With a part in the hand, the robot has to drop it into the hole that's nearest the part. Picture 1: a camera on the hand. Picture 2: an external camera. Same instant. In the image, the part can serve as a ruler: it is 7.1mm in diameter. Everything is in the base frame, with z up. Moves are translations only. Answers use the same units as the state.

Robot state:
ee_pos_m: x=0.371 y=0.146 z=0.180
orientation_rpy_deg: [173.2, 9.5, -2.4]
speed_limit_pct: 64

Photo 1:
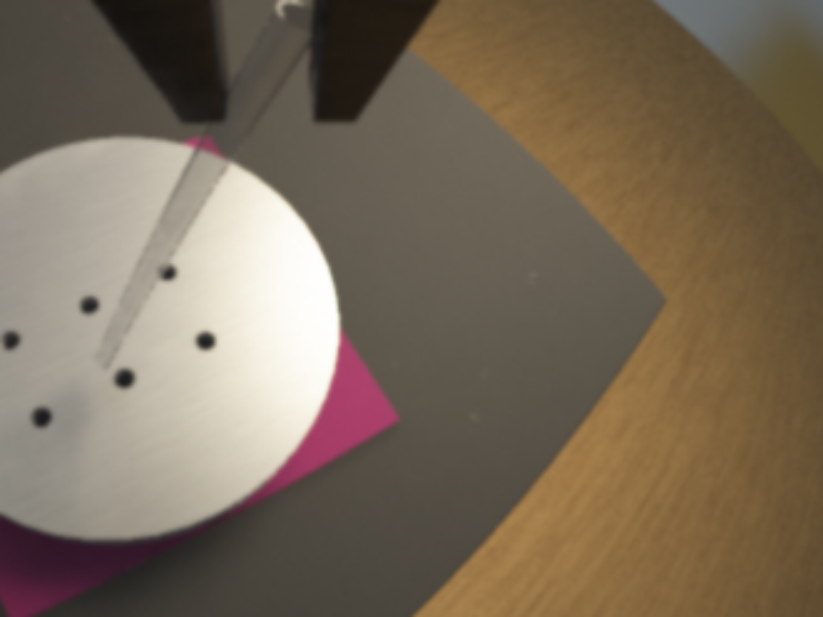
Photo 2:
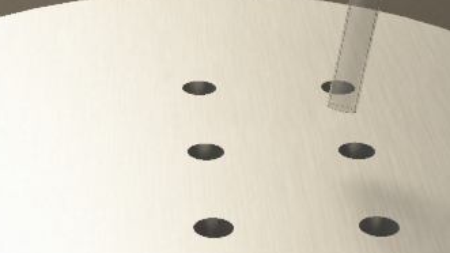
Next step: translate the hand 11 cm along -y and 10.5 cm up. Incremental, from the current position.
x=0.000 y=-0.110 z=0.105
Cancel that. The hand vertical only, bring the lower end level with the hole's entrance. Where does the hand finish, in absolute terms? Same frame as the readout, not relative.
x=0.371 y=0.146 z=0.166
